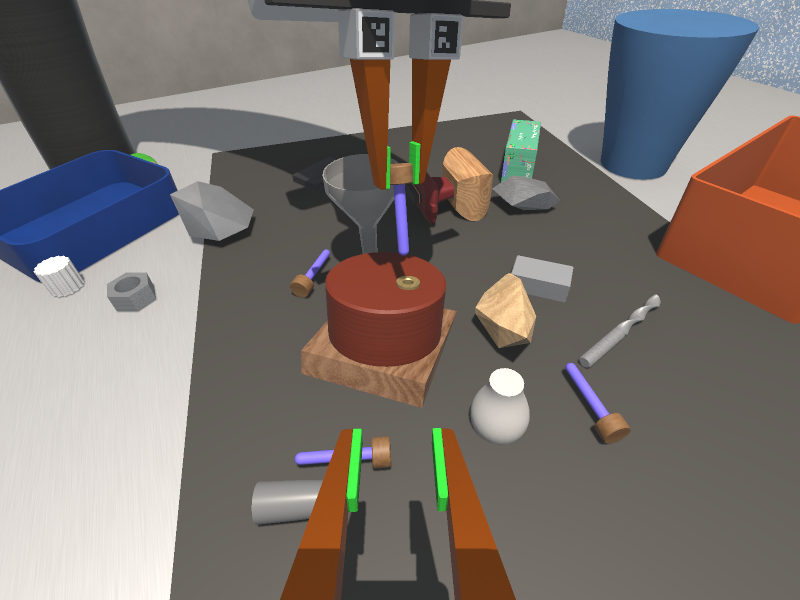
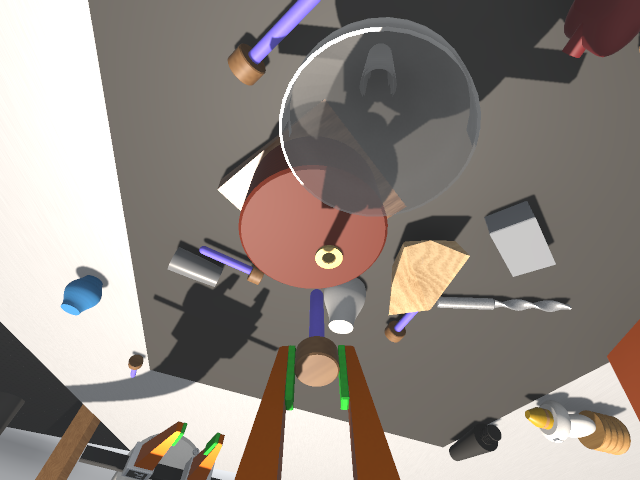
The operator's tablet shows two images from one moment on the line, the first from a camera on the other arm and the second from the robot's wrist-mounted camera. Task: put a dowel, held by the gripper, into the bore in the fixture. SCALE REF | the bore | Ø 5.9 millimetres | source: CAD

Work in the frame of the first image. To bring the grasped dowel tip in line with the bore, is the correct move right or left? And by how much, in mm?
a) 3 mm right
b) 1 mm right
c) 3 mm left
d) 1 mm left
a
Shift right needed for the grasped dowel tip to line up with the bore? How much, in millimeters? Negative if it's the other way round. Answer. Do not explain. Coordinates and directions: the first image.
3
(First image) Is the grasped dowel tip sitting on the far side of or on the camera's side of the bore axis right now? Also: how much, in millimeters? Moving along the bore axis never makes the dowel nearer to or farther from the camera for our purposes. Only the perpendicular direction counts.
6 mm to the camera's side
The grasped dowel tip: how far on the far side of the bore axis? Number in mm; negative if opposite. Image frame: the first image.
-6
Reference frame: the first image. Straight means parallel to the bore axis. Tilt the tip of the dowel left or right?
Left
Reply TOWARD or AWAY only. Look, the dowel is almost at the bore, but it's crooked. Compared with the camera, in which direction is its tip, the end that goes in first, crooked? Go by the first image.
TOWARD
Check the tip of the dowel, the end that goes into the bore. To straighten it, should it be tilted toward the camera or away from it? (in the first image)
Away from it
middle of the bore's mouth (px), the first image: x=408, y=281
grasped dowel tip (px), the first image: x=404, y=255
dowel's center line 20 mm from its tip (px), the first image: x=401, y=217
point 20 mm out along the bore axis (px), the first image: x=409, y=249
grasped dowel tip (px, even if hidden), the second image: x=316, y=292
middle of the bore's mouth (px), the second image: x=328, y=258
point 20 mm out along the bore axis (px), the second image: x=330, y=286
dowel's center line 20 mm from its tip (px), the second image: x=316, y=320
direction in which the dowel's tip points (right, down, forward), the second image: [-0.01, -0.41, 0.91]
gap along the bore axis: 20 mm
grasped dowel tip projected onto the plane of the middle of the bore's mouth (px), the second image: x=316, y=263
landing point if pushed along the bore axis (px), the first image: x=402, y=286
